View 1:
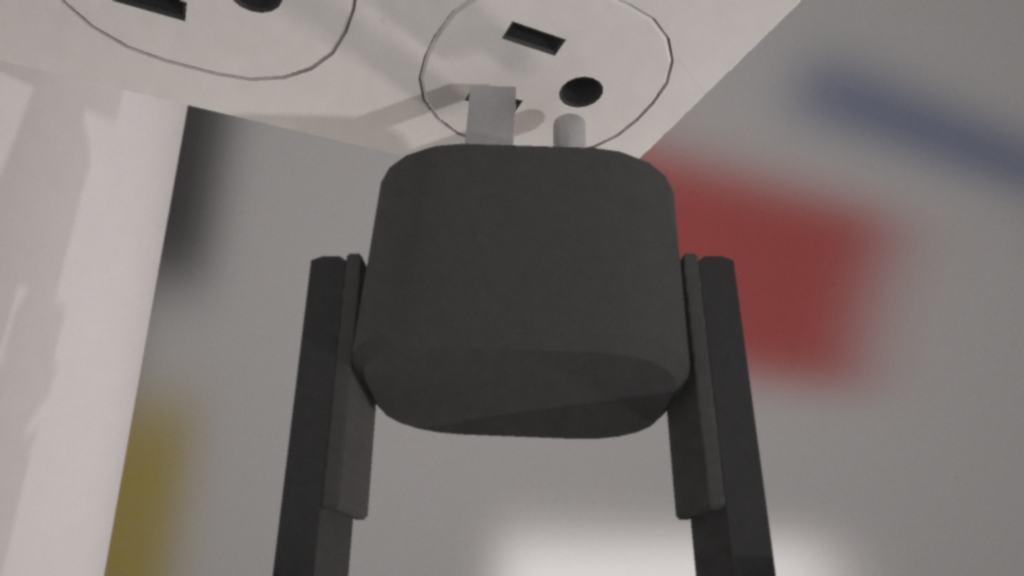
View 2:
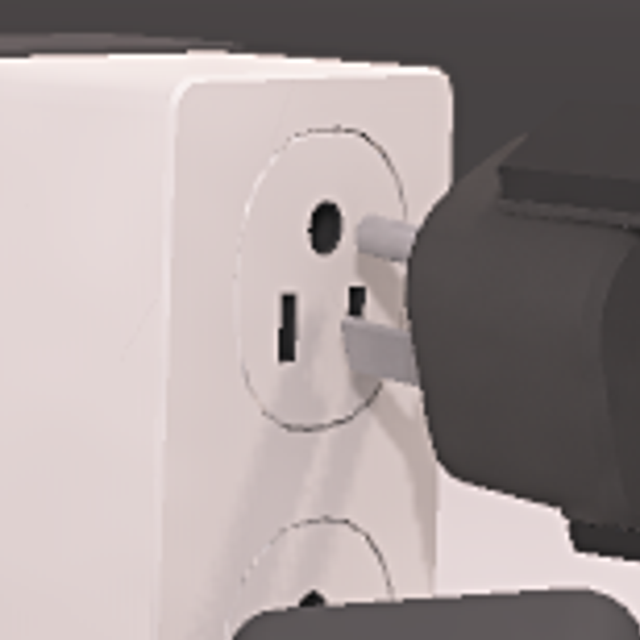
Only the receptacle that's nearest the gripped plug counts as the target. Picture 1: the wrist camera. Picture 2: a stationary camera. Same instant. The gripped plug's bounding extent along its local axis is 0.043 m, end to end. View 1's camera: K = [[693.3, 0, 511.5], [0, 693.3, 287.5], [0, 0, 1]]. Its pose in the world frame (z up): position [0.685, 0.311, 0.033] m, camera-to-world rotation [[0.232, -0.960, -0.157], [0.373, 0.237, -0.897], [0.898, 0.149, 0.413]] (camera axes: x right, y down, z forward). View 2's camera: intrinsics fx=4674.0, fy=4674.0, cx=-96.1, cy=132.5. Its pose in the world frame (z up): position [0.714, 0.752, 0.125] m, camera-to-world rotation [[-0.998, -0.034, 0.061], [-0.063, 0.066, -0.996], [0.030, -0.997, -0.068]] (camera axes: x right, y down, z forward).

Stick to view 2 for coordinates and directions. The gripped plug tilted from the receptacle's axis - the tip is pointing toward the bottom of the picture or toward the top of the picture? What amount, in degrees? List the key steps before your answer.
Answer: Tip at (372, 277)
30 mm back along its center line: (587, 330)
If it were straight, that would be at (590, 301)
The difference has a component of 29.2 px toward the bottom of the picture
At about 9.05 px/mm, that's 29.2 / 9.05 = 3.2 mm
Its tail end leans asin(3.2 / 30) = 6° that way, so its tip points toward the top of the picture
Final answer: up, 6 degrees

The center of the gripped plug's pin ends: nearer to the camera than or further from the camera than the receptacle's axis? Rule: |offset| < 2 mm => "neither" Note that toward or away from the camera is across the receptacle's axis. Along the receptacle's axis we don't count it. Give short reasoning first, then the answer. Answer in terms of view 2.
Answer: View 2: tip at (372, 277), receptacle at (323, 279)
View 1: tip at (529, 121), receptacle at (545, 81)
Let g be the gap along the axis, d the offset away from view 2's camera, and s the offset downward in view 2
s ≈ -0.9 mm
In view 2 it looks 5.5 mm out along the axis: 0.8 g + 0.6 d = 5.5
In view 1 it looks -2.9 mm across the axis (right is positive): -0.63 d - 0.77 s = -2.9
Solving: g = 2.6 mm, d = 5.7 mm
Final answer: further

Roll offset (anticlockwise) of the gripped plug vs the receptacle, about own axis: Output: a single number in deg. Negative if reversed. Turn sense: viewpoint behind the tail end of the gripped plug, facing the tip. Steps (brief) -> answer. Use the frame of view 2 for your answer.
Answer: Across its tip, its midline runs from (361, 215) to (383, 338)
Matched to the receptacle, that would run from (381, 207) to (363, 346)
So it's rolled about 26° anticlockwise
Final answer: 26

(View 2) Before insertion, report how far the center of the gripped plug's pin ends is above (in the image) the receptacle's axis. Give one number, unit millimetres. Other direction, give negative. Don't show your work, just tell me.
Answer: 0.9
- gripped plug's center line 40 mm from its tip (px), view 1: (519, 376)
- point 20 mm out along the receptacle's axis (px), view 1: (557, 200)
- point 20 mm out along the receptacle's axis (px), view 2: (466, 295)
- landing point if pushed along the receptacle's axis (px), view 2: (354, 275)
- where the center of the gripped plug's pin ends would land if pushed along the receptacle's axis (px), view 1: (528, 107)
